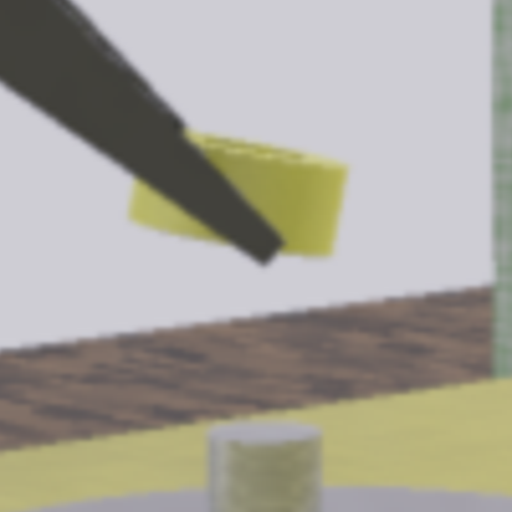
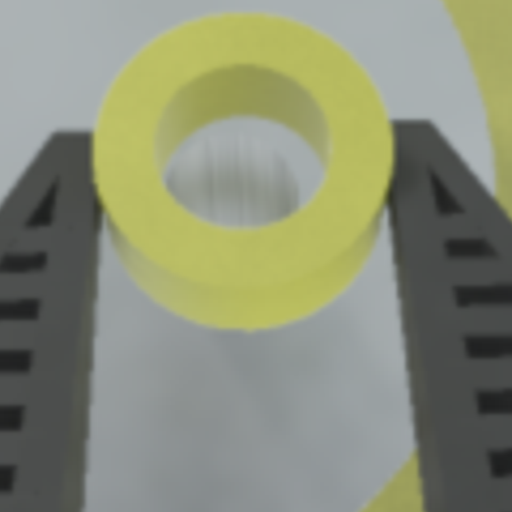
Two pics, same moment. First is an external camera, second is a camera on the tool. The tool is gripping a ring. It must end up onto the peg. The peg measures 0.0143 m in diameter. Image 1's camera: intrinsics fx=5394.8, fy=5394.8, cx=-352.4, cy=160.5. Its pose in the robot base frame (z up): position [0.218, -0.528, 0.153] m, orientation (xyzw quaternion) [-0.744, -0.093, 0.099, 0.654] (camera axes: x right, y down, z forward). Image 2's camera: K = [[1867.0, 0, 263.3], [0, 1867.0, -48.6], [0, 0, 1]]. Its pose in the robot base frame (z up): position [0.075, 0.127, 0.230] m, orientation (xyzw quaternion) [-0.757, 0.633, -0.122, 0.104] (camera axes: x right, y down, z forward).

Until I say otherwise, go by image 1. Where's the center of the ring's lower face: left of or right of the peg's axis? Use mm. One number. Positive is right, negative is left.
-4.0
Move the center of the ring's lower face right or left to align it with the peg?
right
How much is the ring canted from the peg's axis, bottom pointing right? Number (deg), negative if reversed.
-11
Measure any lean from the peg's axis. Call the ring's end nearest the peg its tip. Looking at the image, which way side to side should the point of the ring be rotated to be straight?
Right
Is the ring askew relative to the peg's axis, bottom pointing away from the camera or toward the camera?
toward
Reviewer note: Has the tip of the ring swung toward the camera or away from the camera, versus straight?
The tip has swung 3° toward the camera.
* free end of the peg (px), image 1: (264, 432)
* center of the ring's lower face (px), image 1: (229, 237)
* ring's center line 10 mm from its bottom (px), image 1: (243, 158)
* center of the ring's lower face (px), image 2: (244, 194)
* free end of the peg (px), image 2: (231, 200)
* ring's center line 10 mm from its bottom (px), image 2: (242, 151)
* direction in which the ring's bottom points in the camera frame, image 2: [0.00, 0.49, 0.87]
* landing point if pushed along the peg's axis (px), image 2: (234, 238)
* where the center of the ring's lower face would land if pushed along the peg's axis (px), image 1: (231, 432)
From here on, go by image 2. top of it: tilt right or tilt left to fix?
right
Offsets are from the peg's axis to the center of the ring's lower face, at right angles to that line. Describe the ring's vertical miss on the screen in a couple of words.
Too far down
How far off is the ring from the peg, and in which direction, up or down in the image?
4.0 mm down
